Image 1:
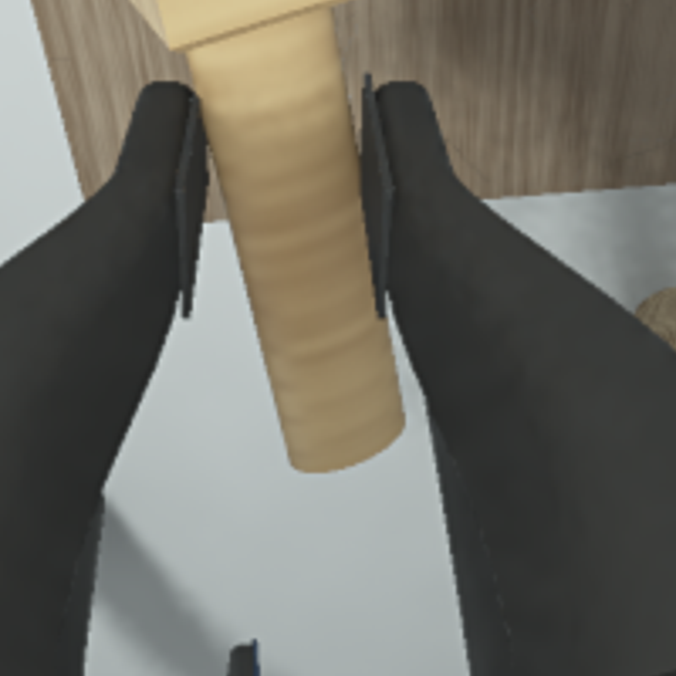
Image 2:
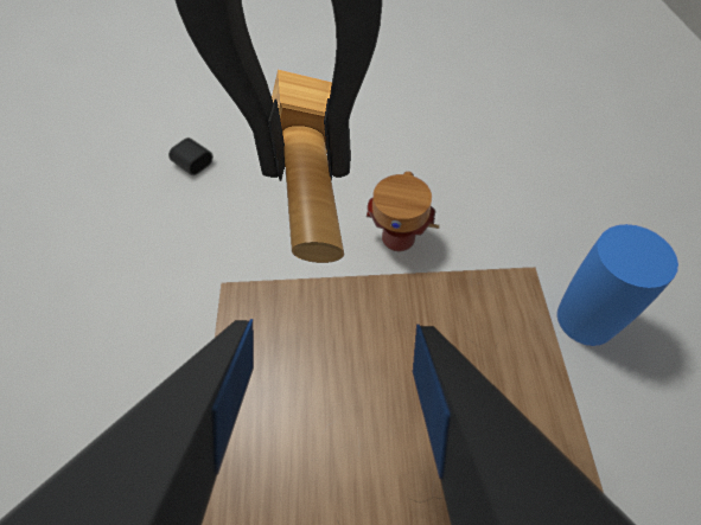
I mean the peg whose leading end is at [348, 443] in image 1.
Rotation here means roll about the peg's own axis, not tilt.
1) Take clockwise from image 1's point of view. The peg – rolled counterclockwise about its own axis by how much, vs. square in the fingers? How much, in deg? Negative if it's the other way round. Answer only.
21
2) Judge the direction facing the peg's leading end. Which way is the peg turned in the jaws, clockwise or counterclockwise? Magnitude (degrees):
Clockwise, 21 degrees
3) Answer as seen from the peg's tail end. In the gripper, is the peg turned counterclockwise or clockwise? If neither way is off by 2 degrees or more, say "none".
Counterclockwise
